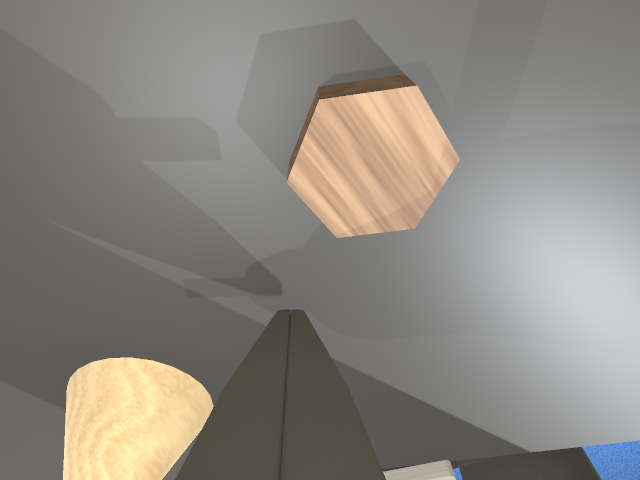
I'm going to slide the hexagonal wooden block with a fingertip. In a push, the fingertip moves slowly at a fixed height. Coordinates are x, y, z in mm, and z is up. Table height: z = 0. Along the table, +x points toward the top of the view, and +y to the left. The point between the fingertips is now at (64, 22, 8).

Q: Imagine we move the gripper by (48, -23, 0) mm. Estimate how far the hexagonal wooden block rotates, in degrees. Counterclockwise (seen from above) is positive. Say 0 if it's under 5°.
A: 0

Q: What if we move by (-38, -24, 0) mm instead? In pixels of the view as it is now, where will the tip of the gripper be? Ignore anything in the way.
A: (345, 372)

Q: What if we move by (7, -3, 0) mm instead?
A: (298, 301)

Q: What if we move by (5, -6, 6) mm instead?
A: (305, 316)
